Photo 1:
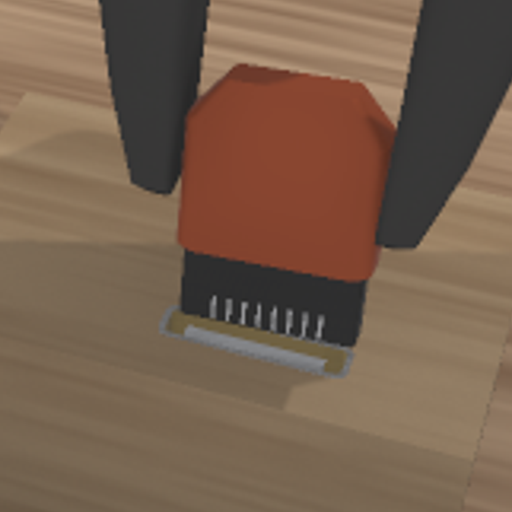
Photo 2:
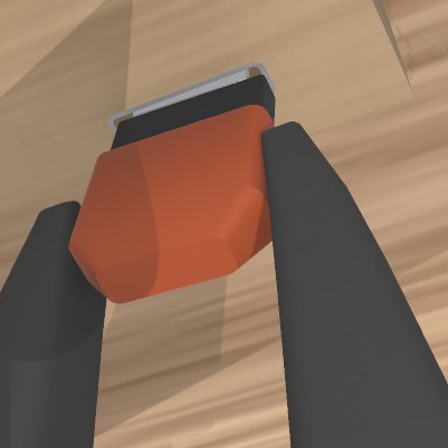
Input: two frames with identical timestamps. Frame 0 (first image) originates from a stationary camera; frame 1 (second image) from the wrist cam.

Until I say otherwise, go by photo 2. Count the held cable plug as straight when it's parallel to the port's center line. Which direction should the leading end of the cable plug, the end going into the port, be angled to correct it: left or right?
left
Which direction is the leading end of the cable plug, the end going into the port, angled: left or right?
right
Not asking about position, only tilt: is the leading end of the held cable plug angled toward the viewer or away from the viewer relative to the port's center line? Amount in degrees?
4.8 degrees away
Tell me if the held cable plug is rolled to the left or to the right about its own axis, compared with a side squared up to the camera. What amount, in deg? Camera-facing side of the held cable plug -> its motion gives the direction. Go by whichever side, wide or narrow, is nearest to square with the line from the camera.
33.4 degrees left
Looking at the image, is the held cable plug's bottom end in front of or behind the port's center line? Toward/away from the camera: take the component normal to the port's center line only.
In front
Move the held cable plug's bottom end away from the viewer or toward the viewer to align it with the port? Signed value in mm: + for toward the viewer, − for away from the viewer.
-1.4
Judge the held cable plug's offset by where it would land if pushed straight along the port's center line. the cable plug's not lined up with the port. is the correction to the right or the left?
to the left
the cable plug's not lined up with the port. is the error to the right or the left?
to the right
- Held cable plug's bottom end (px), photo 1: (268,322)
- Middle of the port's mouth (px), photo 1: (255,341)
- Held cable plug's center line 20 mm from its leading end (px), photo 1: (283,193)
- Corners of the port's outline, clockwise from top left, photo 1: (173,308), (348,352), (340,376), (162,330)
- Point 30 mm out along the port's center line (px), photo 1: (283,161)
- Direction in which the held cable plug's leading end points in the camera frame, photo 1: [0.01, 0.87, 0.50]
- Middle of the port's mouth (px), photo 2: (190,106)
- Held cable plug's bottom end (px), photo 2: (195,111)
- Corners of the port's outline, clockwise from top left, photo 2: (111,120), (257,64), (271,92), (127,145)
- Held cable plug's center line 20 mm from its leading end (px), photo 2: (180,189)
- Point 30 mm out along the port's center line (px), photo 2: (190,244)
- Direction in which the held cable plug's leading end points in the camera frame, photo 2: [0.13, -0.45, 0.89]
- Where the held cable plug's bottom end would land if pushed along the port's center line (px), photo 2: (195,99)
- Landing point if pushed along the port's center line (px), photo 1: (266,339)
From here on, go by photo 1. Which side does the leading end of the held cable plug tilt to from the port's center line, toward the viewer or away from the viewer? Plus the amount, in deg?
7.3 degrees toward
